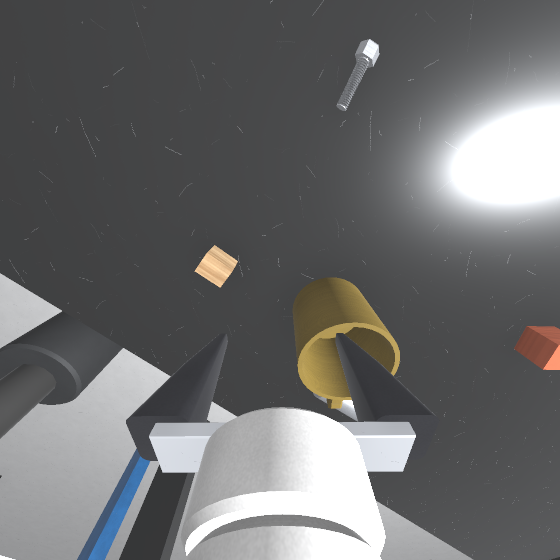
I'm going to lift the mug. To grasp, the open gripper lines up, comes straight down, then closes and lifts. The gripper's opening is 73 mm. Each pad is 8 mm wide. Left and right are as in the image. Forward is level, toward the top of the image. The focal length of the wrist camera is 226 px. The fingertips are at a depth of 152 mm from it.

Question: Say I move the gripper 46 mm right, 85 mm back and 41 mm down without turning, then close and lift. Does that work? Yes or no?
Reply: Yes

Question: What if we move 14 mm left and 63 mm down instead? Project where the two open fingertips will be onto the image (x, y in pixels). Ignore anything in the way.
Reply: [227, 294] and [305, 294]

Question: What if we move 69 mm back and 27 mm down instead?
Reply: [240, 380] and [321, 380]
